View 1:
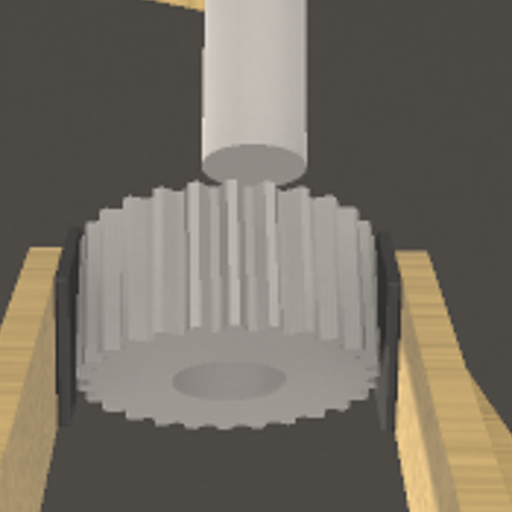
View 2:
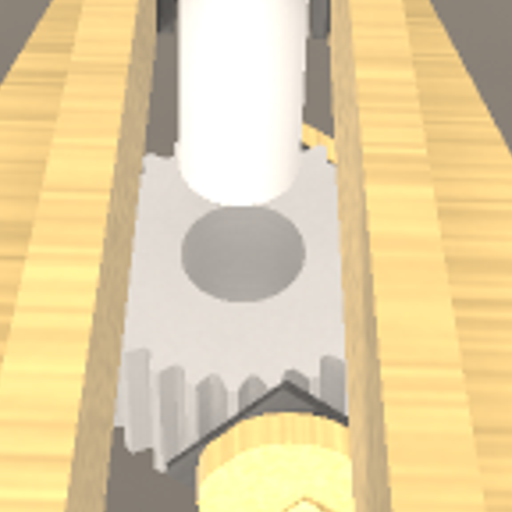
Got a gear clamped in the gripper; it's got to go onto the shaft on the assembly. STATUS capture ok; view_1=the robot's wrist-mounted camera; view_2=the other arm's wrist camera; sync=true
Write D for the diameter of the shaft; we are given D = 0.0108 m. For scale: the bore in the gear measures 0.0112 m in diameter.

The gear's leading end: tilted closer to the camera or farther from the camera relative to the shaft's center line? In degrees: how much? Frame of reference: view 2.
Closer, 2 deg
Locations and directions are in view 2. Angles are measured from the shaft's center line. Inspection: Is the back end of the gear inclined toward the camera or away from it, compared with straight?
The back end is inclined 2° away from the camera.
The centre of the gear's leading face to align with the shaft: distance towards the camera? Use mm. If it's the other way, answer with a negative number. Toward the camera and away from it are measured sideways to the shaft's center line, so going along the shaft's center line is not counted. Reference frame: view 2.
-2.7
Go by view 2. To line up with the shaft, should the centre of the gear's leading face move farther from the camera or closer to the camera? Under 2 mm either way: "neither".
Farther
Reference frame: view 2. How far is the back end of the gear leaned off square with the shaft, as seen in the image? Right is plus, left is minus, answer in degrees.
2°
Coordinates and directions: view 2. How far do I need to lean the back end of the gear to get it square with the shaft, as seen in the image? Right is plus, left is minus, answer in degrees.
-2°
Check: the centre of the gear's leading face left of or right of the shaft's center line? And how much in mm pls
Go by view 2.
Right, 0.6 mm
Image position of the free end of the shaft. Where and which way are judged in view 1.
(254, 166)
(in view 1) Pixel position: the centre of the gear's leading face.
(226, 244)
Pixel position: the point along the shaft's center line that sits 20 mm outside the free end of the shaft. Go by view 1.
(252, 354)
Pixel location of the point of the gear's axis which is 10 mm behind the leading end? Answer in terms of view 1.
(228, 339)
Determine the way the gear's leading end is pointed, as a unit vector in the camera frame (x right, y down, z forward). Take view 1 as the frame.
[-0.02, -0.89, 0.45]
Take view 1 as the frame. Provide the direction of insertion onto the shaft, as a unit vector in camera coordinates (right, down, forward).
[0.02, -0.91, 0.42]
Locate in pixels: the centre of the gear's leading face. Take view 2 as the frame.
(242, 252)
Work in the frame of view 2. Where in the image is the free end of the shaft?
(239, 160)
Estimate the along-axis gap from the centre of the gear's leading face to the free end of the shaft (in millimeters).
8.8 mm
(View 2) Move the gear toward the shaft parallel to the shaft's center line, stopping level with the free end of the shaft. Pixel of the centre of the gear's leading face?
(245, 183)
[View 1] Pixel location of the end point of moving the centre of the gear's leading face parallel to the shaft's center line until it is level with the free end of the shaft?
(227, 164)
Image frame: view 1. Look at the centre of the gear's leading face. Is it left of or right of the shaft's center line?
Left
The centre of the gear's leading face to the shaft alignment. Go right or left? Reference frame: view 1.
Right
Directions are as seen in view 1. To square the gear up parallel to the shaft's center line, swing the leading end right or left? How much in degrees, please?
Right, 2 deg
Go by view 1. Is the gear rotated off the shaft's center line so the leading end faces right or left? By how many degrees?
Left, 2 deg
